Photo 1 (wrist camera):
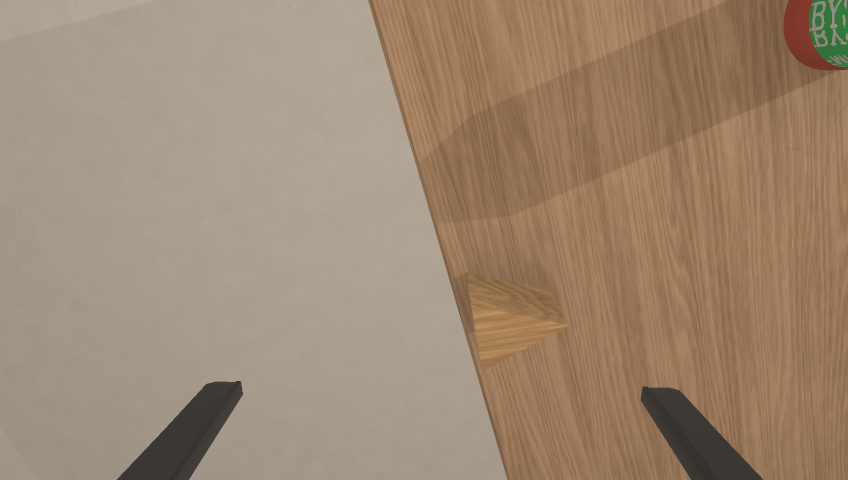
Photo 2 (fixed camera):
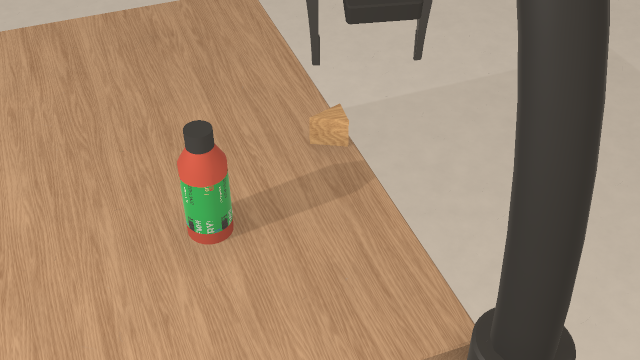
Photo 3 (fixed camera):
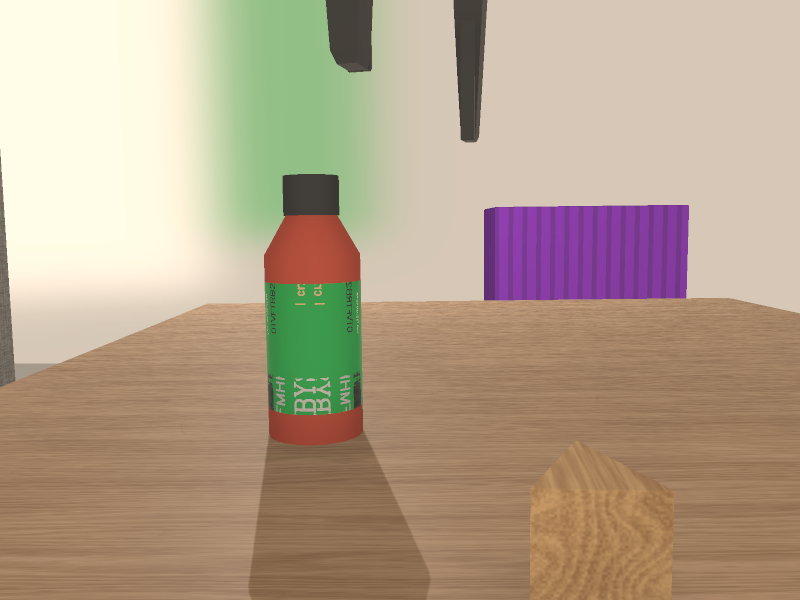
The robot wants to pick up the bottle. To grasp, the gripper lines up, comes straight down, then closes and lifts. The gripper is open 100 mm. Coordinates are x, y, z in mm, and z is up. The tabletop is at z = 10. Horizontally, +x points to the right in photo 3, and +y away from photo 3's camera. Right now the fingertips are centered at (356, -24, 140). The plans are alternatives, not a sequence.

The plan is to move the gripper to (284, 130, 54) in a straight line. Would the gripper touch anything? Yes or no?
Yes

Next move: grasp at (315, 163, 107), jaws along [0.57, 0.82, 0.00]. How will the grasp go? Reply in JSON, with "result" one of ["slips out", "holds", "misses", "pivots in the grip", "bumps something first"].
{"result": "slips out"}

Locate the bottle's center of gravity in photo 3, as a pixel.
(314, 324)
